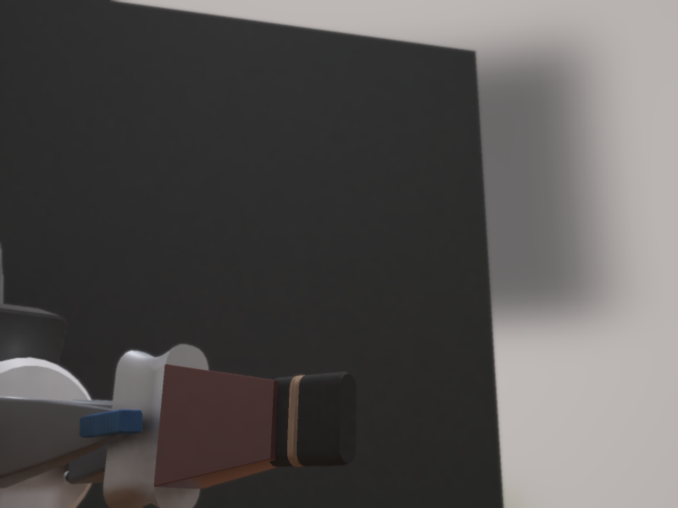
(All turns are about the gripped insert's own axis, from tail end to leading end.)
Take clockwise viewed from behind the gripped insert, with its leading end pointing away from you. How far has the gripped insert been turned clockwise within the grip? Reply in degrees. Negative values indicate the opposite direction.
-5
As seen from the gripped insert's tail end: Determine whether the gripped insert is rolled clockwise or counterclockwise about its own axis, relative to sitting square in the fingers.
counterclockwise
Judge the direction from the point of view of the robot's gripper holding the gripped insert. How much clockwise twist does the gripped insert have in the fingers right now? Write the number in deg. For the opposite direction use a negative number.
-5
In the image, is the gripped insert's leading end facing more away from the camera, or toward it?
toward
